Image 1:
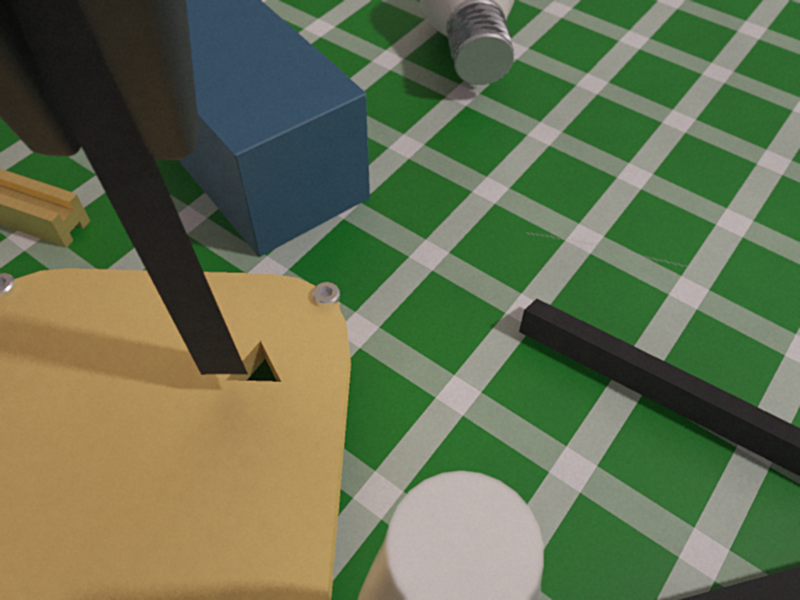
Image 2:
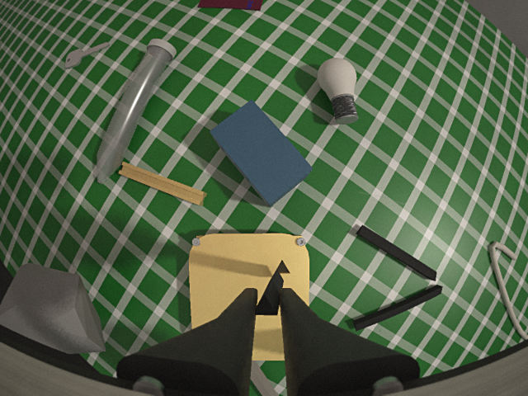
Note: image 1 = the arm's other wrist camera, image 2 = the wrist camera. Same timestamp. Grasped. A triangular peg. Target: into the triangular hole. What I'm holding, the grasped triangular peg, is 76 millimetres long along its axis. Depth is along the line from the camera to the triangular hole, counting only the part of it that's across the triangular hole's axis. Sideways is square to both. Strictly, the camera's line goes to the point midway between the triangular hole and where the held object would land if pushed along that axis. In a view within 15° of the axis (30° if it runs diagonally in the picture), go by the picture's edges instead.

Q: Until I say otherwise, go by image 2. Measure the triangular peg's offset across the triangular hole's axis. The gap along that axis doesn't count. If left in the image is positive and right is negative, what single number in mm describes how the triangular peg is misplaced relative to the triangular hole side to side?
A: +3.5 mm
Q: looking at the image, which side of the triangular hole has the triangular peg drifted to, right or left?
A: left
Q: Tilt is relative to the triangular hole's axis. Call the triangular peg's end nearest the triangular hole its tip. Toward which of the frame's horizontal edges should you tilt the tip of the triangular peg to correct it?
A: Toward the top edge
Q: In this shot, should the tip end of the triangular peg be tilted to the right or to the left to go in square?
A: It should be tilted to the left.
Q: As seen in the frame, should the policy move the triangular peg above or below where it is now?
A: Above
